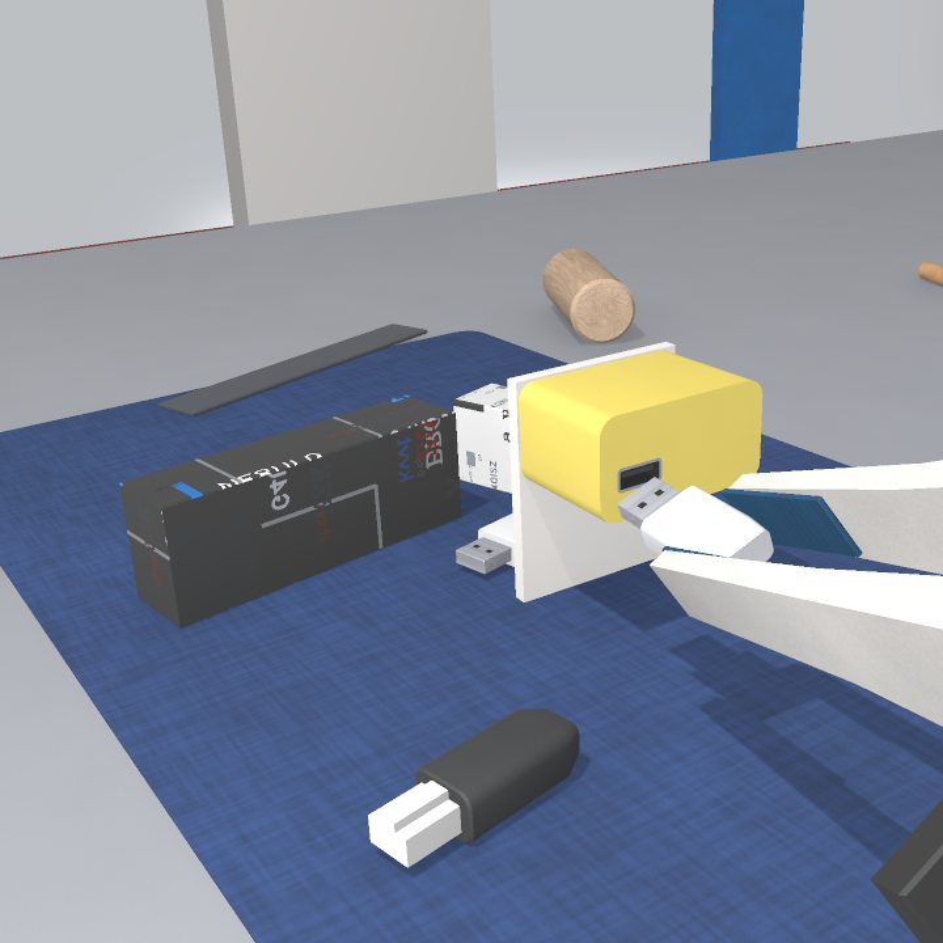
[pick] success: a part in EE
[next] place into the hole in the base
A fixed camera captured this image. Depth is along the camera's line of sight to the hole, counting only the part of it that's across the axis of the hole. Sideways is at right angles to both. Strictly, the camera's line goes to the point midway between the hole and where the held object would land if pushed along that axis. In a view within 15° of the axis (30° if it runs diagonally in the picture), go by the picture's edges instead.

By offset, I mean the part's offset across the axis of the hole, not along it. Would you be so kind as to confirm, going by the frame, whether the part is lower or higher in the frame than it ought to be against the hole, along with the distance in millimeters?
Lower, 5 mm

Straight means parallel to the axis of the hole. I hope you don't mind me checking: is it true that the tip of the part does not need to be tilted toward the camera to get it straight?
Yes

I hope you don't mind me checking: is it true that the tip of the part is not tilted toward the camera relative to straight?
No

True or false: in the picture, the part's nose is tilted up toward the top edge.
True

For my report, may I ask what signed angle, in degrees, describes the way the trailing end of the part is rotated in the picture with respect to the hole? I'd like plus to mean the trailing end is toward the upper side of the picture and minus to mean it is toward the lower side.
-3°

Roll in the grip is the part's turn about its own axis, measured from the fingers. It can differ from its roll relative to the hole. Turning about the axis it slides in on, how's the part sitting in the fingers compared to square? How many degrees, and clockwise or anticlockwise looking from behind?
8 degrees clockwise

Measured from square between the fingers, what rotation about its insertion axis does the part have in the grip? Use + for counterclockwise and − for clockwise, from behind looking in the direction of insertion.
-8°

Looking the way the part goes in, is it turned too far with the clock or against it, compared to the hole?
Against it

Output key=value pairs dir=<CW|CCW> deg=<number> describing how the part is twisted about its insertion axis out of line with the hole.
dir=CCW deg=21

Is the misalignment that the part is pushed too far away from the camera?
No

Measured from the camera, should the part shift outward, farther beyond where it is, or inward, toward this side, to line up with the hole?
Outward
